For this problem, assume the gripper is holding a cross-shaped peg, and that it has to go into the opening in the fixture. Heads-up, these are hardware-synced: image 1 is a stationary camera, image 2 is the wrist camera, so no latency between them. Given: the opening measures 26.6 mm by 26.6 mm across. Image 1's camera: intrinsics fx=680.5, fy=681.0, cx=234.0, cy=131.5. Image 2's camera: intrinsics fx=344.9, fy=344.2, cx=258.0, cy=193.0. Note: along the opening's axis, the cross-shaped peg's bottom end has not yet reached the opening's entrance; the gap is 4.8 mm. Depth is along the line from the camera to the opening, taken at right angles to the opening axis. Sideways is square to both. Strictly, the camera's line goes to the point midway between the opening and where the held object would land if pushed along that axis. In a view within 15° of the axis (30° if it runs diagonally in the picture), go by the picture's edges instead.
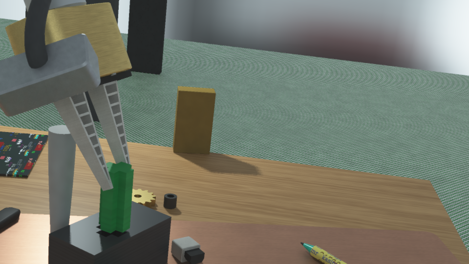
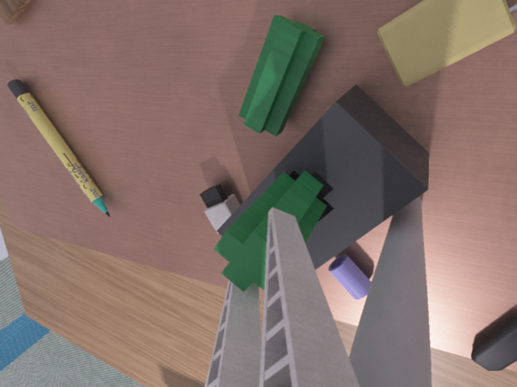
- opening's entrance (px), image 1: (111, 229)
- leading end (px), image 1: (114, 226)
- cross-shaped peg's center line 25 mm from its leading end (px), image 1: (115, 200)
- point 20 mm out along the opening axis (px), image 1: (112, 209)
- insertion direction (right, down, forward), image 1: [-0.11, 0.94, 0.31]
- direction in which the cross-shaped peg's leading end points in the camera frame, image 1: [-0.11, 0.94, 0.31]
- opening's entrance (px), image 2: (306, 196)
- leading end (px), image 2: (298, 196)
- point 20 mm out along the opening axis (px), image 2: (292, 215)
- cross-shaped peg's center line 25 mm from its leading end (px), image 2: (280, 221)
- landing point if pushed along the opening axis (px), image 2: (301, 192)
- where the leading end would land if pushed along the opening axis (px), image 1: (114, 231)
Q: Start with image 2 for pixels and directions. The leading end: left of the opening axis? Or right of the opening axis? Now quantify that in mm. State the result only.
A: 3.0 mm left
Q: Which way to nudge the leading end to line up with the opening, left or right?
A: right
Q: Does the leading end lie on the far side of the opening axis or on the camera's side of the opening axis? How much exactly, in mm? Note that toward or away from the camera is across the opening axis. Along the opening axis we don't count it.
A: 0.6 mm to the camera's side
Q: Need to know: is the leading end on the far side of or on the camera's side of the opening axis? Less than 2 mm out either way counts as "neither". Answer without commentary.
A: neither
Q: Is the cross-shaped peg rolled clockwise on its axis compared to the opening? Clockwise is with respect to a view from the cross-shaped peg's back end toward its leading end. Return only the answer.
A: no
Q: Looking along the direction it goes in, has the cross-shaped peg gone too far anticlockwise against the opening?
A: Yes
